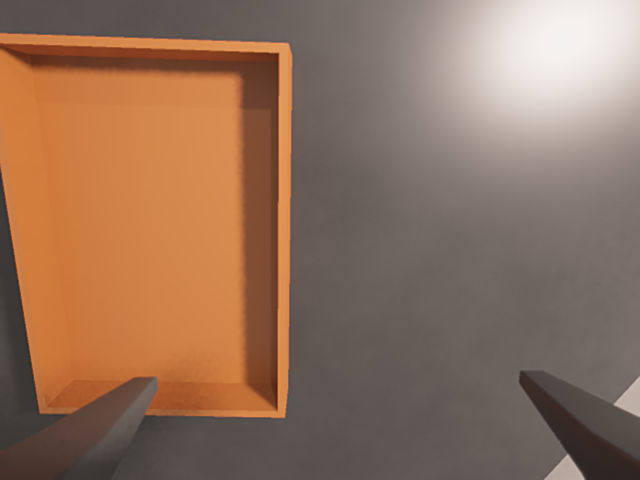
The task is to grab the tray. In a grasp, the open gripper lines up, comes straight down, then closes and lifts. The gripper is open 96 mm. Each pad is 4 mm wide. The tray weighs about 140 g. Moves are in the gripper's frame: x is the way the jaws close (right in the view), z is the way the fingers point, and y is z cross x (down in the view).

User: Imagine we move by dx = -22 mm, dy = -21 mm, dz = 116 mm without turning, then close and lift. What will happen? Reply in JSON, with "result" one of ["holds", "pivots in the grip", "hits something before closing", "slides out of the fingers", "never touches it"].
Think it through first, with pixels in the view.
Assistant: Open fingertips: [192, 219] and [375, 216]
Their height above the table: 20 mm
Way in: clear.
The fingers overlap it by 9 mm from their tips.
Width at the pads: 3 mm
Once gripped, the pads press on it head-on.
Weight: about 140 g
Center of mass: [165, 238], 69 mm horizontally from the middle of where it's gripped
The pads can hold that.
Answer: {"result": "holds"}

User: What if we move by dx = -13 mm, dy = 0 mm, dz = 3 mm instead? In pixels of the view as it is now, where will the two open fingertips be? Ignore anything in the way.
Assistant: [112, 376] and [466, 371]

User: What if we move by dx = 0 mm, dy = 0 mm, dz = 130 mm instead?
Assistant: [242, 250] and [409, 247]
